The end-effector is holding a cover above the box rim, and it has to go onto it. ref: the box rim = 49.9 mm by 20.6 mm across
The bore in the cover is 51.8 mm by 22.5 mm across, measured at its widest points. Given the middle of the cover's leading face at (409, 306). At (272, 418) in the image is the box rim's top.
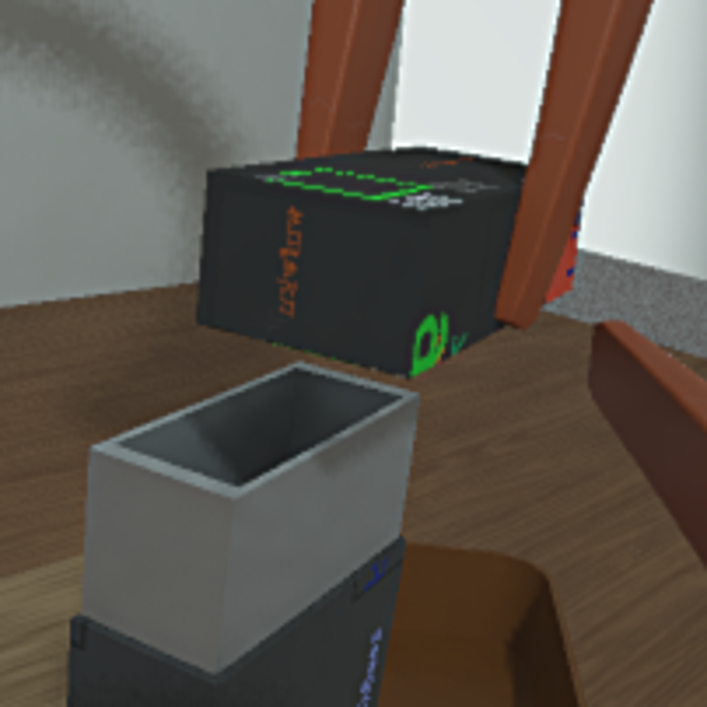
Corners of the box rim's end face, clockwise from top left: (89, 447), (299, 361), (420, 393), (233, 499)
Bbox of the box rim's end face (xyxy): [89, 361, 420, 499]
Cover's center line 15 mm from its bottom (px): (423, 183)
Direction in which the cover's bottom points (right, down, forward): [-0.07, 0.97, 0.25]
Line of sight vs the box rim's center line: 70°
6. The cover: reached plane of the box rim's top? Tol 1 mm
No
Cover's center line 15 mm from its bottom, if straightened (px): (423, 183)
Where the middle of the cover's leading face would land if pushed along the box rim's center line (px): (390, 450)
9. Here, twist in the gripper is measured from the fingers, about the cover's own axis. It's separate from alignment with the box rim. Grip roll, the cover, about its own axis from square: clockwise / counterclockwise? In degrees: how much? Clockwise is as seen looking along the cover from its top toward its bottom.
0°
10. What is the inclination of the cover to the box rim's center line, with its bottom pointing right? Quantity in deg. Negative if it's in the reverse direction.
0
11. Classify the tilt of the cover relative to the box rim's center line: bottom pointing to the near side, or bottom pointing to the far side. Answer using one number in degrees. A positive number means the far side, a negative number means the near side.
0
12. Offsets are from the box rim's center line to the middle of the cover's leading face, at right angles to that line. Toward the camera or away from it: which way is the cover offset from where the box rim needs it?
Toward
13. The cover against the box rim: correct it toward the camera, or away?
away
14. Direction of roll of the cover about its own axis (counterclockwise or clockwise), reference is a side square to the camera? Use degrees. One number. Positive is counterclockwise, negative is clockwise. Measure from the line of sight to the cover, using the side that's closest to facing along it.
-23
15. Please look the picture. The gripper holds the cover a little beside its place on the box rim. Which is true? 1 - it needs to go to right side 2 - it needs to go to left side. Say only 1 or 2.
2
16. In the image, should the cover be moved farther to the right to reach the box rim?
No
